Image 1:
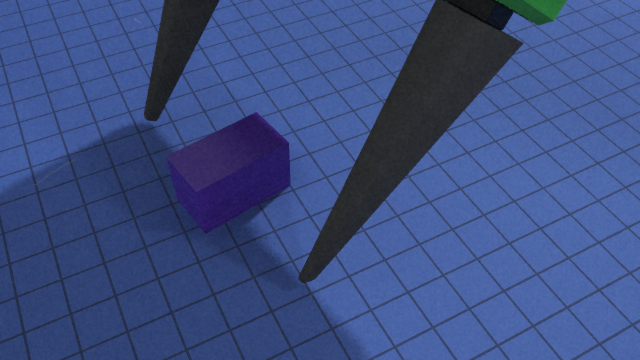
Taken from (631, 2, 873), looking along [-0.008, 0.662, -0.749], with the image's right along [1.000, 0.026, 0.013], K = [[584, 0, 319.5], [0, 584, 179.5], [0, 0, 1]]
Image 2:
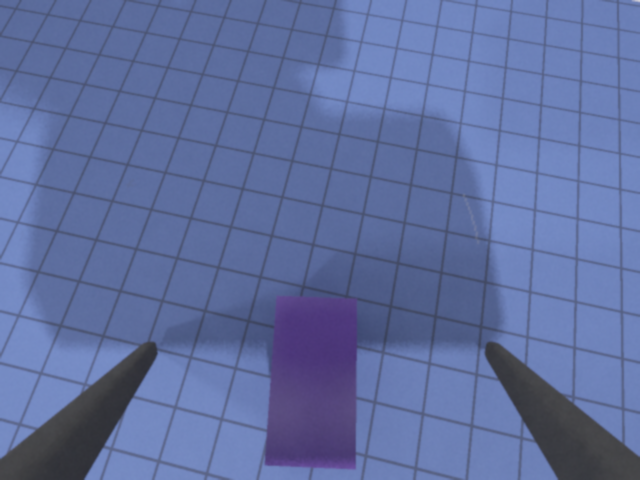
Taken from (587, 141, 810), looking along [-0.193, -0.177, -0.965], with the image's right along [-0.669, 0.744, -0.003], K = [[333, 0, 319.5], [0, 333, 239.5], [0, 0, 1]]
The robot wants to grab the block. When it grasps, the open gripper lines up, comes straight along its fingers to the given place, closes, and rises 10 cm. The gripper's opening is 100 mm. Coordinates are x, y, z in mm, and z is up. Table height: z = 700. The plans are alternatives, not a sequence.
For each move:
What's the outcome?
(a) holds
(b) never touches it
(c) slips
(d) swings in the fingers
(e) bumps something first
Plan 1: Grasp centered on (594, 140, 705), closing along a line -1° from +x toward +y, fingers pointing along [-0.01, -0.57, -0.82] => a
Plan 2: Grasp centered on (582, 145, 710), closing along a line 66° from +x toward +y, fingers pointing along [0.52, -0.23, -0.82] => c
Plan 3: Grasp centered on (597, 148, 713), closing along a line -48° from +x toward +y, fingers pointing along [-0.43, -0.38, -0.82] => a
